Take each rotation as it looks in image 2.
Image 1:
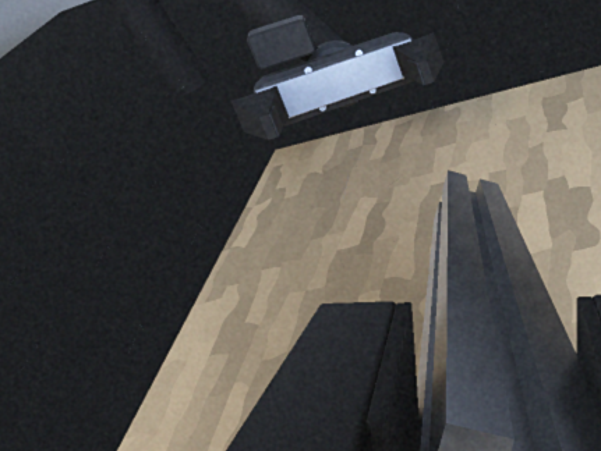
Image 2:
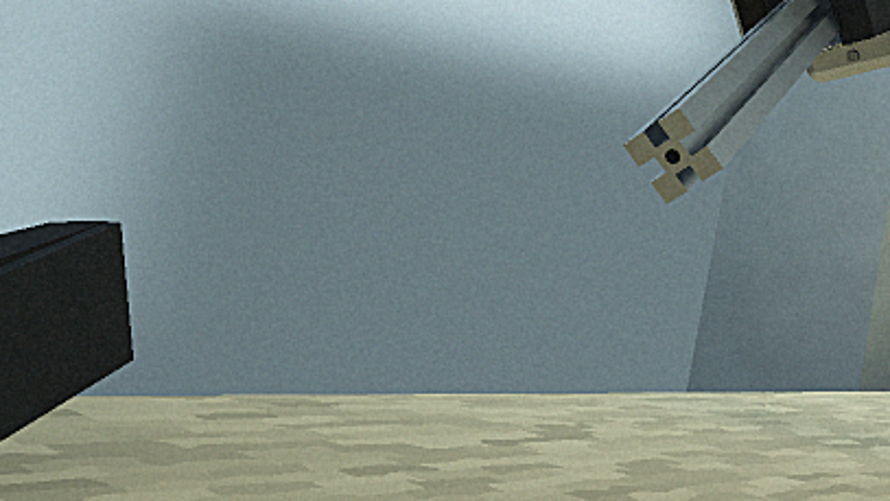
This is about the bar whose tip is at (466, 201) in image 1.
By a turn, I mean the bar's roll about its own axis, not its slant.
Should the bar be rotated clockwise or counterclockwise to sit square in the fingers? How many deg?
18° clockwise
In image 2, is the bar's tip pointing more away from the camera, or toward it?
toward
